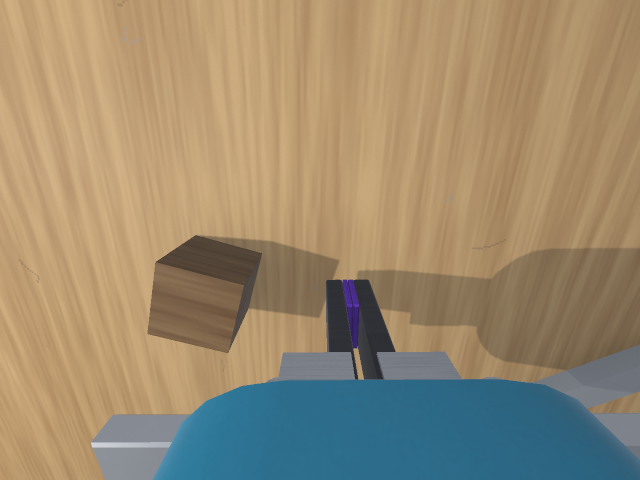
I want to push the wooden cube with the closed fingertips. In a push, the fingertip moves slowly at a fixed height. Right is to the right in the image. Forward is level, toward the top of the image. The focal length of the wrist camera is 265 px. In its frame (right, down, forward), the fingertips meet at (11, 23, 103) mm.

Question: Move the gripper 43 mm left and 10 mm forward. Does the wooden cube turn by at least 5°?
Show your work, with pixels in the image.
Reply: The push goes from (347, 298) to (234, 275).
In the image, it goes mostly left.
The center of mass is at (210, 289). Projected to the push's height, it's at (213, 286).
The push's line passes above the center of mass.
Pushing left, above the center of mass, turns it counterclockwise.
Answer: Yes

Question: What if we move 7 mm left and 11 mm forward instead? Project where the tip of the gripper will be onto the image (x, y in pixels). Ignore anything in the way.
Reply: (328, 273)
